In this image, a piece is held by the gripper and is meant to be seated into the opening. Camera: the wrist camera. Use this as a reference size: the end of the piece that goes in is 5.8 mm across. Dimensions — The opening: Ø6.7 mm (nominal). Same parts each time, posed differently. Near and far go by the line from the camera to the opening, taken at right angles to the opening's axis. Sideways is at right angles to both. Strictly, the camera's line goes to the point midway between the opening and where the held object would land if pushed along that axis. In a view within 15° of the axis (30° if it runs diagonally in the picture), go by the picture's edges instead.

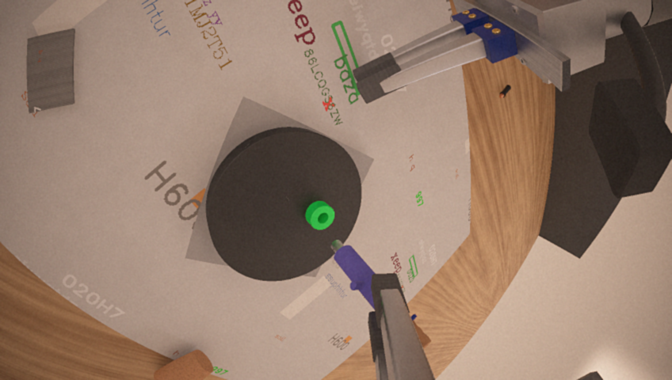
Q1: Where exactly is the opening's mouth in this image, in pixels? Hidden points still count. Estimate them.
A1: (323, 218)
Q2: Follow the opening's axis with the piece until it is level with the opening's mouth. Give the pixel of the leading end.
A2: (324, 232)

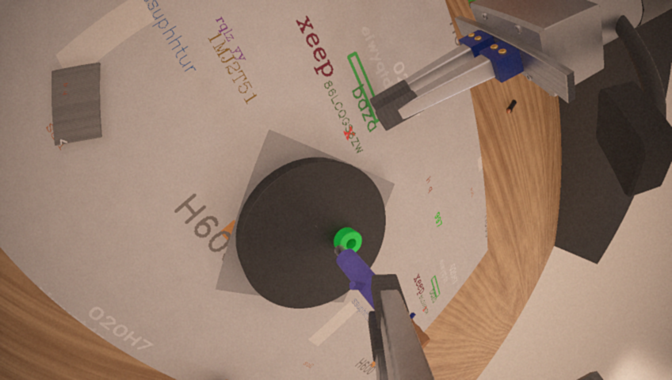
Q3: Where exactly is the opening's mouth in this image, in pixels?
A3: (351, 243)
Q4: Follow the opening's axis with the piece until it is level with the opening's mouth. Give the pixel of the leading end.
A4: (338, 248)

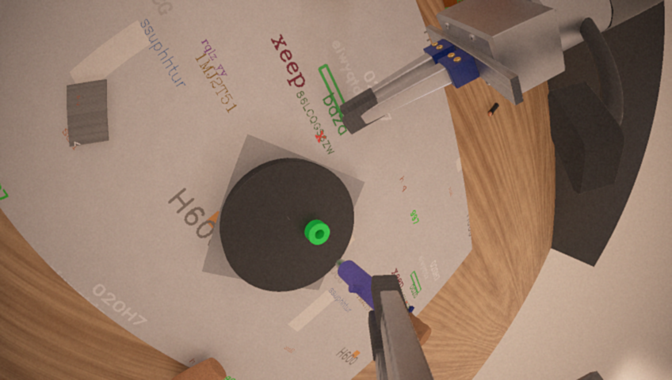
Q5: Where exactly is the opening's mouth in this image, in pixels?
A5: (319, 234)
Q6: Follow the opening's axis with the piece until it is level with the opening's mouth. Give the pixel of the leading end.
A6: (319, 243)

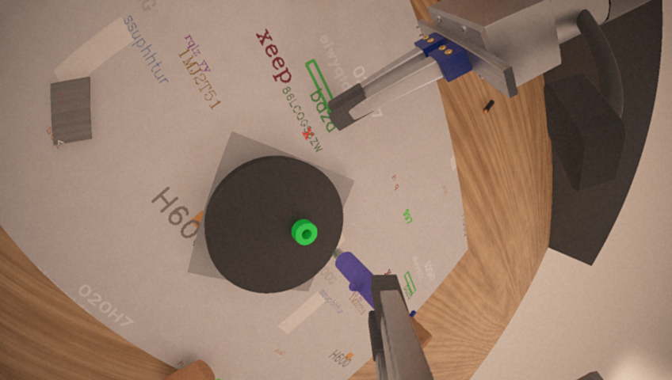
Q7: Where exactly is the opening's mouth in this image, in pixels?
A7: (306, 234)
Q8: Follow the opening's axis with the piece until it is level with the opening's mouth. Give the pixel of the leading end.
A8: (316, 234)

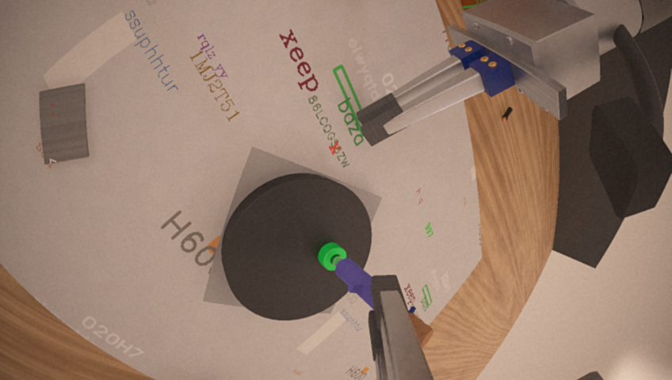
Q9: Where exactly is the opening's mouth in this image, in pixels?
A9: (335, 259)
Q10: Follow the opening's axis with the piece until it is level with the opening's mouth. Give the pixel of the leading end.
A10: (335, 259)

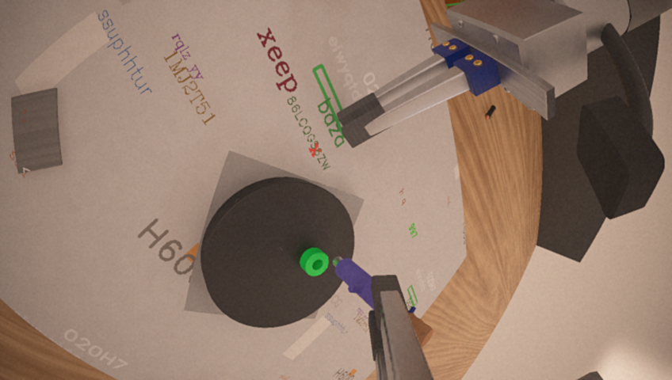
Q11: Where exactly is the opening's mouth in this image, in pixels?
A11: (317, 264)
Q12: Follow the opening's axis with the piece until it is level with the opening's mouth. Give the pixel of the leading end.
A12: (334, 258)

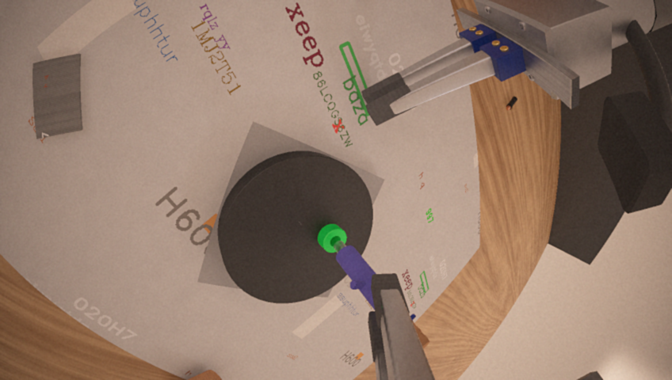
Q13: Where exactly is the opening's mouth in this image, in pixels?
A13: (335, 241)
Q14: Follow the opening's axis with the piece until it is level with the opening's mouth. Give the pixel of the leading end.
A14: (335, 241)

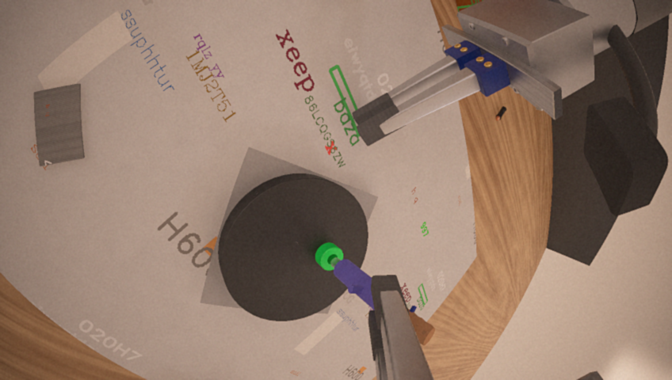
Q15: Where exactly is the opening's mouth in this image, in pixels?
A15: (332, 259)
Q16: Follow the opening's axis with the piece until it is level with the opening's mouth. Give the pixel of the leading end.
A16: (332, 259)
